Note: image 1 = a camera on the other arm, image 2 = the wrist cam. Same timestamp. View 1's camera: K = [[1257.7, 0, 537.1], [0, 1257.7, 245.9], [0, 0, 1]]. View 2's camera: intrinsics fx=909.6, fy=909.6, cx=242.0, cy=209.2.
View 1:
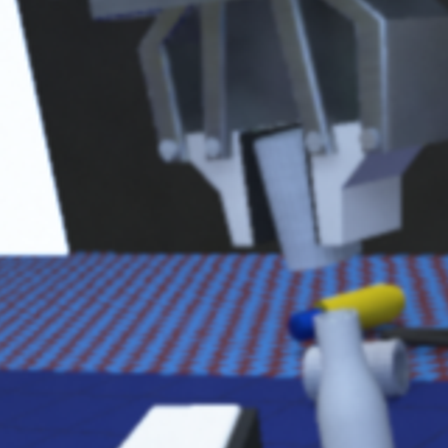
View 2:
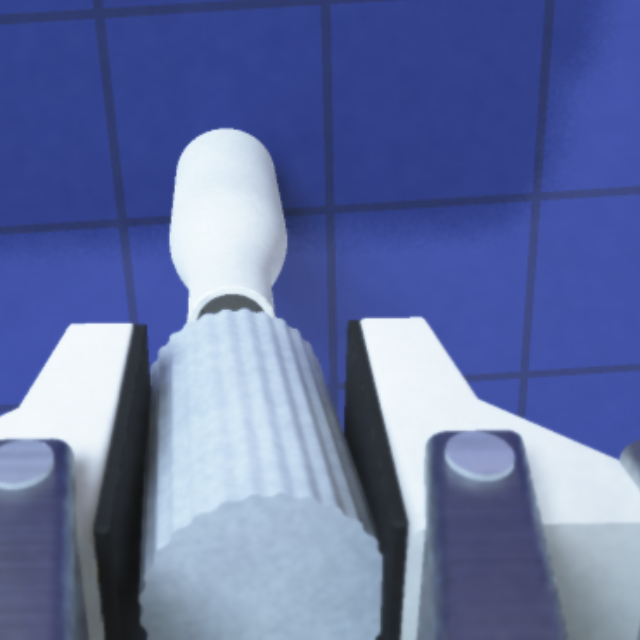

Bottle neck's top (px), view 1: [335, 314]
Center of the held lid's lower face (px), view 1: [325, 259]
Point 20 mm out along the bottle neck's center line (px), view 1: [321, 233]
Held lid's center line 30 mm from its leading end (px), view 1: [293, 136]
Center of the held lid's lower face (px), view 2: [235, 389]
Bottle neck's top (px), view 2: [232, 326]
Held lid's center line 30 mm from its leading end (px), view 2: [265, 594]
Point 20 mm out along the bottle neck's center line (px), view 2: [236, 427]
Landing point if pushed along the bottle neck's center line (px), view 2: [232, 324]
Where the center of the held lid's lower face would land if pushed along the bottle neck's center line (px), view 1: [334, 314]

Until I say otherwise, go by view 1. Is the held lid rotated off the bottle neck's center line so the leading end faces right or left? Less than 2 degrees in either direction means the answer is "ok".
Right

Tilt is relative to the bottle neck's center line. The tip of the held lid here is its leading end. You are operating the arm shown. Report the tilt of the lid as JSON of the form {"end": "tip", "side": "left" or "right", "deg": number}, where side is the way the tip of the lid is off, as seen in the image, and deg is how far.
{"end": "tip", "side": "right", "deg": 5}

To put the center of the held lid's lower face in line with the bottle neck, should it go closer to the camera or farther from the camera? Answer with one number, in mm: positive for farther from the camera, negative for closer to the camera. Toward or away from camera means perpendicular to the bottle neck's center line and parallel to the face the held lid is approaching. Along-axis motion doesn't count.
0.2

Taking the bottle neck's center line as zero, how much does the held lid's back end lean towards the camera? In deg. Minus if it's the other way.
1

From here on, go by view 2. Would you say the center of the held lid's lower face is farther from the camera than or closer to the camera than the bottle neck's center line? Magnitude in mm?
Closer, 0.3 mm

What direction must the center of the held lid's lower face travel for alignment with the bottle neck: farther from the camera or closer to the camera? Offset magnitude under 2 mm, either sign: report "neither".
neither

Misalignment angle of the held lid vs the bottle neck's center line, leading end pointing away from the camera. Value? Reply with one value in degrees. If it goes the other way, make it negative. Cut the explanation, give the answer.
4

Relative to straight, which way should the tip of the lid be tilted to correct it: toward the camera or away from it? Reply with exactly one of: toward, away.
toward
